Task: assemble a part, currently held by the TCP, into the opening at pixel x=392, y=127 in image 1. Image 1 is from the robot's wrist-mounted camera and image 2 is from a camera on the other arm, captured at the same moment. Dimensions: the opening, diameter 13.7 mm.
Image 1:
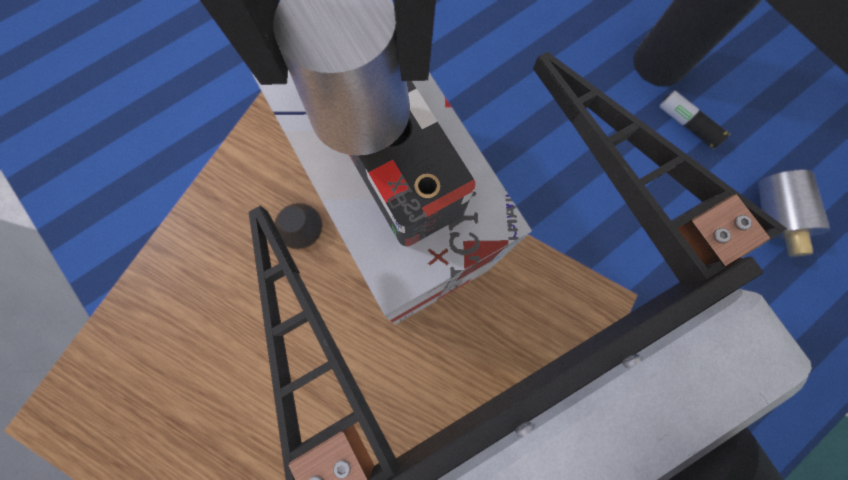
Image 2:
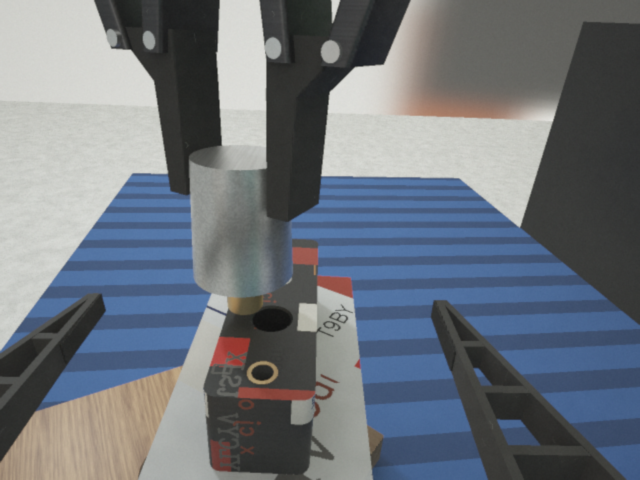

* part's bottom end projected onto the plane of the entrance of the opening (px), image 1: (366, 134)
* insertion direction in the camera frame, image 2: [-0.06, 0.88, 0.46]
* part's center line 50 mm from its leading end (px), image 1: (337, 31)

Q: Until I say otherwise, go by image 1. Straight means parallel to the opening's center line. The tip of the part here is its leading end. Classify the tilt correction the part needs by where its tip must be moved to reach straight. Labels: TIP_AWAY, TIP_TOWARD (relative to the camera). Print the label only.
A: TIP_AWAY
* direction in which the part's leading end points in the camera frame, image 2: [-0.04, 0.90, 0.43]

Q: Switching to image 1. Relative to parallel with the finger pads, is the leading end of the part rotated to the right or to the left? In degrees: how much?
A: 0°

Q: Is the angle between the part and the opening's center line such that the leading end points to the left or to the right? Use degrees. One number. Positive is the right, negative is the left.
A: 2

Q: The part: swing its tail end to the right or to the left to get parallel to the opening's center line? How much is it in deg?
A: right, 2°
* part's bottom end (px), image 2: (245, 305)
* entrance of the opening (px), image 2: (271, 318)
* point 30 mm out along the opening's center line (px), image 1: (387, 80)
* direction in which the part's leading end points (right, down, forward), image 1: [0.01, 0.26, 0.97]
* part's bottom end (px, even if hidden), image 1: (365, 130)

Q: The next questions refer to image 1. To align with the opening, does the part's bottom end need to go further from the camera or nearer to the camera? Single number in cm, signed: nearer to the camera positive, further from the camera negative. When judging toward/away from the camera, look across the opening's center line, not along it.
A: -0.14

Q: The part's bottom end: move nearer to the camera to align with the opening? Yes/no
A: no
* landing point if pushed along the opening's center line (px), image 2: (245, 313)
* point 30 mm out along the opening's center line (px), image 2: (272, 244)
